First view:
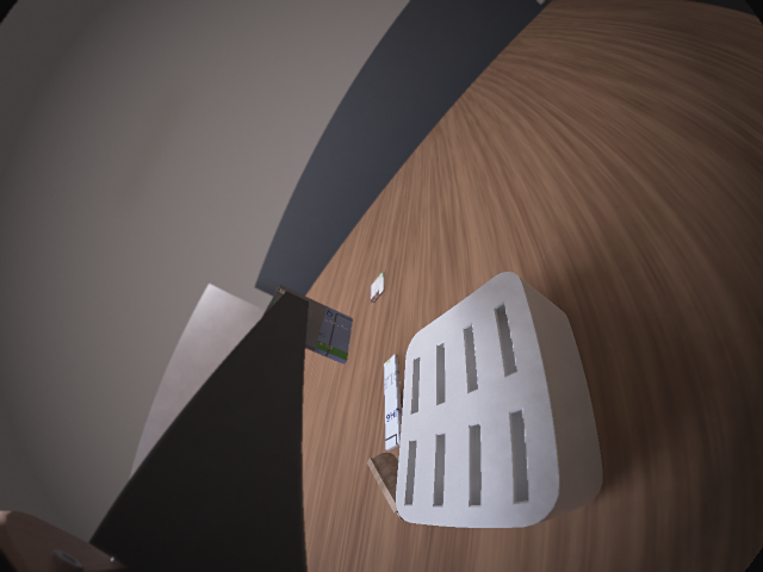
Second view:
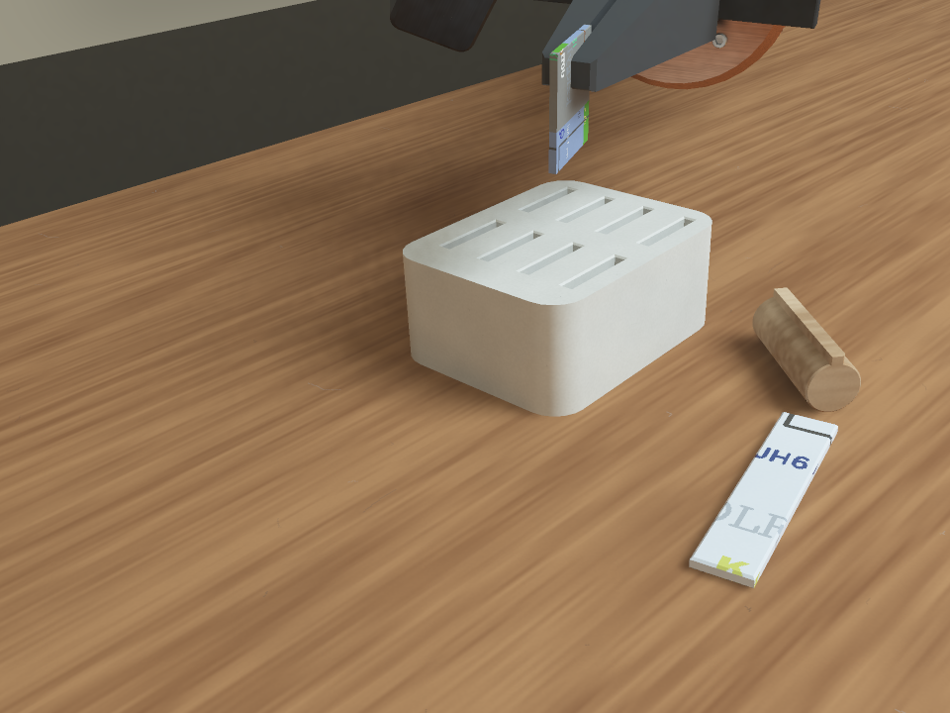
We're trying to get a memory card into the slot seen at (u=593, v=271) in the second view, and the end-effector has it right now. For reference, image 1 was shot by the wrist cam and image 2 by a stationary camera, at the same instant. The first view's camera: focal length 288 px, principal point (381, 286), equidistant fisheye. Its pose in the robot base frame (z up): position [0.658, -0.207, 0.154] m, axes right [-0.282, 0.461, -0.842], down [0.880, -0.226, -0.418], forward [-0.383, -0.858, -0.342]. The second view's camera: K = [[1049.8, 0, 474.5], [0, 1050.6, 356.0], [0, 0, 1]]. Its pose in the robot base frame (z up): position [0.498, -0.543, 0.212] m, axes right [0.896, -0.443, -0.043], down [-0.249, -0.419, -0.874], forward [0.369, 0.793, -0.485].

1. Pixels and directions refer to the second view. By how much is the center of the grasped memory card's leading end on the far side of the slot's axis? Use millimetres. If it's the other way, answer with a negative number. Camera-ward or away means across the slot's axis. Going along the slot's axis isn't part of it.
-2
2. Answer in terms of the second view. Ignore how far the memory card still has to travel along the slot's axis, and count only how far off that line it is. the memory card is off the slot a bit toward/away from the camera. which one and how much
toward, 2 mm
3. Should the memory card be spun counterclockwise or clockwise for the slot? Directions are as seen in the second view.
Clockwise
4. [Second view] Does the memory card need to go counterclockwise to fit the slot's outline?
No
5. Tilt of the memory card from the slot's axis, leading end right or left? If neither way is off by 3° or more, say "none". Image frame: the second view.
none
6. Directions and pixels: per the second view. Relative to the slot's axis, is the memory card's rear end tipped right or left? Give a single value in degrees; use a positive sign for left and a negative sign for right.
-1
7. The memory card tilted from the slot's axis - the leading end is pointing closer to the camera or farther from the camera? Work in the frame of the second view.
Farther
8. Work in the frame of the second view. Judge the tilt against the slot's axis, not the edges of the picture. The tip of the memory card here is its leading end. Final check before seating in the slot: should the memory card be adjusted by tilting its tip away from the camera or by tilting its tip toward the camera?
It should be adjusted by tilting its tip 6° toward the camera.
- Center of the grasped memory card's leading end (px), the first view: (349, 339)
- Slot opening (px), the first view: (415, 383)
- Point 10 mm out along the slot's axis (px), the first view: (396, 377)
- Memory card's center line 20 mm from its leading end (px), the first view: (299, 317)
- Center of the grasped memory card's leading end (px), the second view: (568, 156)
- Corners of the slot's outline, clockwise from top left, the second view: (561, 284), (614, 255), (625, 258), (571, 288)
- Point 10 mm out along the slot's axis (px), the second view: (594, 238)
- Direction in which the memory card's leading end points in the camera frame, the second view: [0.03, 0.82, 0.57]
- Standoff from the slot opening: 35 mm
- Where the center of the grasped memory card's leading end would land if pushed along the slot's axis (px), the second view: (568, 274)
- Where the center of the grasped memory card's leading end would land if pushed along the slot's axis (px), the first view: (422, 367)
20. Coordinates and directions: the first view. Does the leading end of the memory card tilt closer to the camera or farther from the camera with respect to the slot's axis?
Closer
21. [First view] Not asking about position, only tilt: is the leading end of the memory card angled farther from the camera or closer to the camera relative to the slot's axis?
Closer
